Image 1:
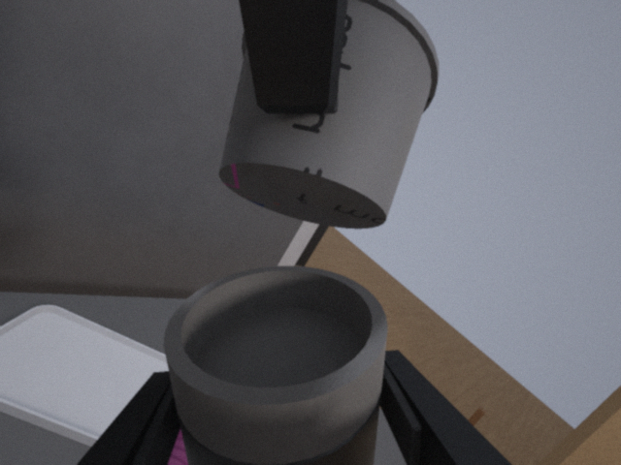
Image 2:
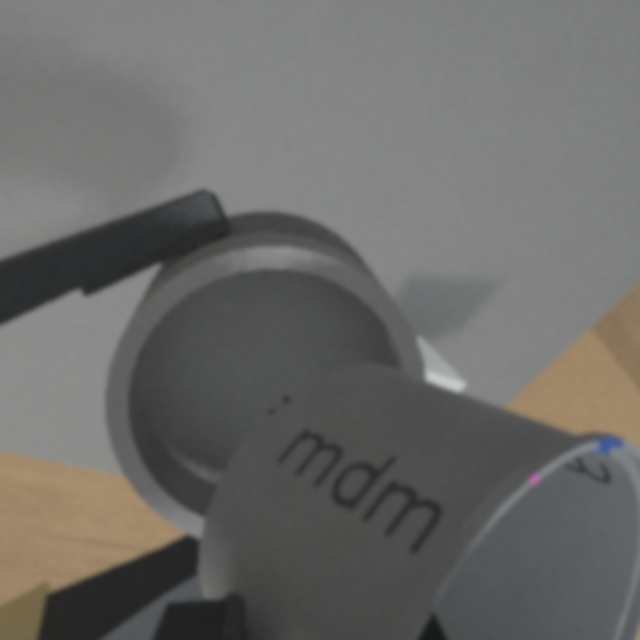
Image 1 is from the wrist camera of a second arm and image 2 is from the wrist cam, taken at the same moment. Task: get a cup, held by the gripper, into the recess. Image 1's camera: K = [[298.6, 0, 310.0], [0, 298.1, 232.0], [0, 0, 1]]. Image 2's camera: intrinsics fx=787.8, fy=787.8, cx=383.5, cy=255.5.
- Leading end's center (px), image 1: [302, 202]
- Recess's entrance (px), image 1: [279, 312]
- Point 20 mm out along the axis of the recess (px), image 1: [276, 245]
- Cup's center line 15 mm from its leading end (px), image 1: [316, 150]
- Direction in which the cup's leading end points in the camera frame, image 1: [-0.26, 0.95, -0.18]
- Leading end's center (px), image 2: [330, 503]
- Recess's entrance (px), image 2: [271, 403]
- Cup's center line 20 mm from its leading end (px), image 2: [426, 575]
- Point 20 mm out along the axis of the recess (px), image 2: [275, 450]
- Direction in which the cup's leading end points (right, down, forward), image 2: [-0.67, -0.25, 0.70]
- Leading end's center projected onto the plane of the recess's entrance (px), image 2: [314, 424]
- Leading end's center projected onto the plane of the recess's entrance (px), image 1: [303, 300]
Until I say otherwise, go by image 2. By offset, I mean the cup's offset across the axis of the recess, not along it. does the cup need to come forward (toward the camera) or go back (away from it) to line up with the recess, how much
forward, 5.4 mm
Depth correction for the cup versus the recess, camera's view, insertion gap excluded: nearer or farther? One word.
nearer
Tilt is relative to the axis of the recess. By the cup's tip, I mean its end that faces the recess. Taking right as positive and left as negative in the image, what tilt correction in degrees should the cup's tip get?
32°
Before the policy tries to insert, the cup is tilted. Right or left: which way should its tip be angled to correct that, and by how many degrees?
Right, 32 degrees
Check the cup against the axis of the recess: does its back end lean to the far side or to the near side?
Far side
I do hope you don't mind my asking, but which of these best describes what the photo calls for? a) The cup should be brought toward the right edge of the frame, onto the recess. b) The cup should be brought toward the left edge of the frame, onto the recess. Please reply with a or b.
b
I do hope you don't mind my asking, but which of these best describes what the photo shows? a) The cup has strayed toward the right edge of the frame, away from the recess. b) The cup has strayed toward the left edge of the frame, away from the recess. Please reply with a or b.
a
